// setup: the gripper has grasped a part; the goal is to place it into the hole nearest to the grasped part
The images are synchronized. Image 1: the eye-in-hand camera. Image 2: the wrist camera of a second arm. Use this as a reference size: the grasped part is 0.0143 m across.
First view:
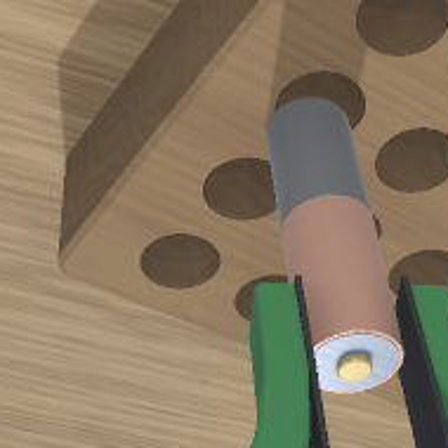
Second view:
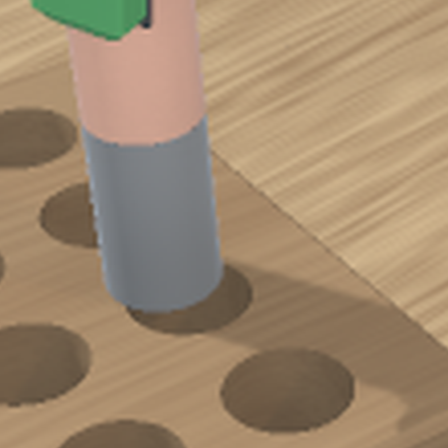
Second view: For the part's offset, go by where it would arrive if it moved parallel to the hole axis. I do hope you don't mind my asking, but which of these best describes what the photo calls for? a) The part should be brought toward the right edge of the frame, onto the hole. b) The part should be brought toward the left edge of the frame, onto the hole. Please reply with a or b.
a

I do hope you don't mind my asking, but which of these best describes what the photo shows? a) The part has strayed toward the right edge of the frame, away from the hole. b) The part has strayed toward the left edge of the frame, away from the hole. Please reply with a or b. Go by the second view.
b

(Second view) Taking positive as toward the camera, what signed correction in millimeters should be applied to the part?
+4 mm
